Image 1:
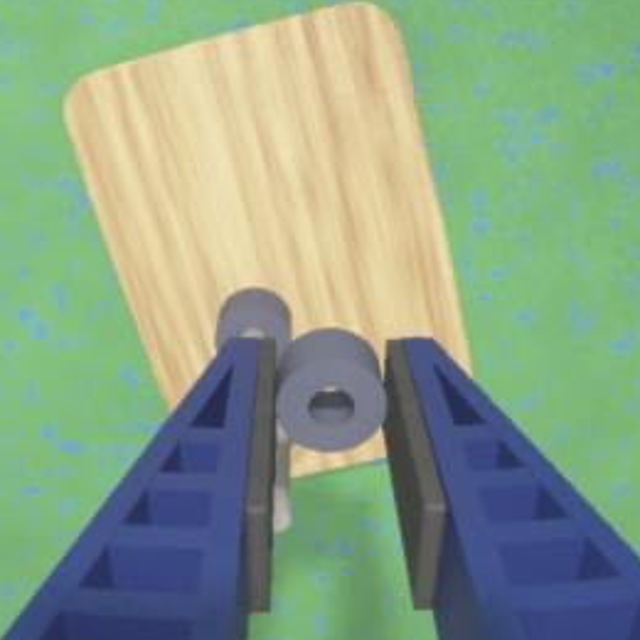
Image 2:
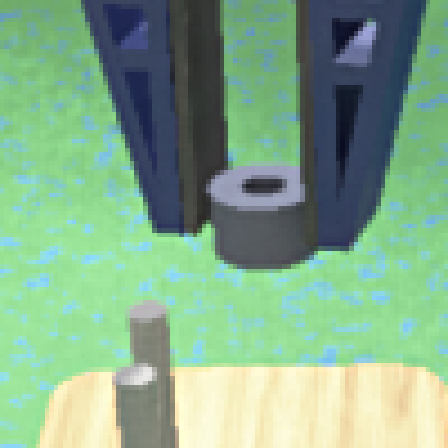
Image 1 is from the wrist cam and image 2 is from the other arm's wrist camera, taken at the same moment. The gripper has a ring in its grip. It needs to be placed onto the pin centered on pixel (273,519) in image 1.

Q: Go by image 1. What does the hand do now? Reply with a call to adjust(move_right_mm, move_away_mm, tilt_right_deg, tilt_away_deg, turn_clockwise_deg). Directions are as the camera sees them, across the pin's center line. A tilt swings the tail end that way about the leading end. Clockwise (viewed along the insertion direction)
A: adjust(-9.4, 33.4, 0, 0, 0)
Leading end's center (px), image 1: (329, 372)
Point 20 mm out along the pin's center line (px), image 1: (271, 596)
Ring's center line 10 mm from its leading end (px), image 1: (331, 406)
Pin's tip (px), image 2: (133, 375)
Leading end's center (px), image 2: (267, 247)
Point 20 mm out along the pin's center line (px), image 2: (121, 249)
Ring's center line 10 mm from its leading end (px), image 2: (263, 188)
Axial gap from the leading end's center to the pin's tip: 4 mm
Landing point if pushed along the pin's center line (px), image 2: (268, 273)
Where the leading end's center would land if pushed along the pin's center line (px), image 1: (328, 359)
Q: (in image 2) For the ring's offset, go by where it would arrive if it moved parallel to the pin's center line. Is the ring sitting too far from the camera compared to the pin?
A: Yes
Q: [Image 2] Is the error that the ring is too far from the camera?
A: Yes
